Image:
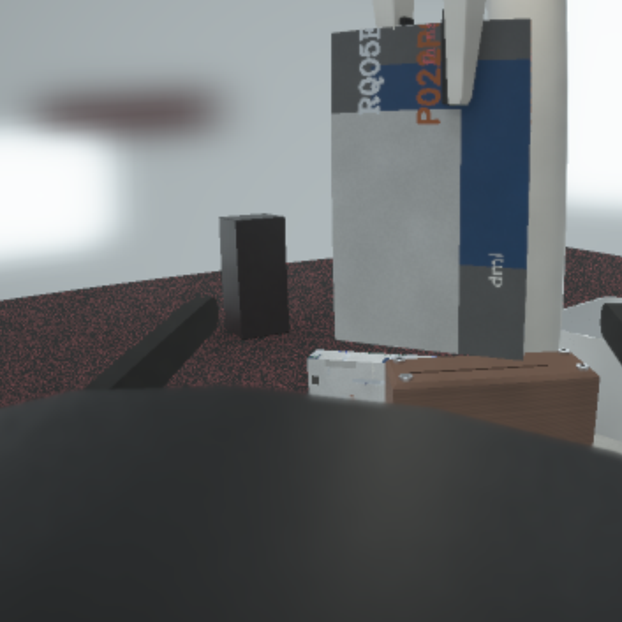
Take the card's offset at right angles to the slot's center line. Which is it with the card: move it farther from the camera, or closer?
Move it farther from the camera, 68.1 mm.
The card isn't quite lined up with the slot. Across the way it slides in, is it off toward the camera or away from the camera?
toward
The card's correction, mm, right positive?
17.8 mm
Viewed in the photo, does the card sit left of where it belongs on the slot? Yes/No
Yes
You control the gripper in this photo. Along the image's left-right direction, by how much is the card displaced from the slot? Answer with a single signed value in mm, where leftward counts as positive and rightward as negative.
+17.8 mm
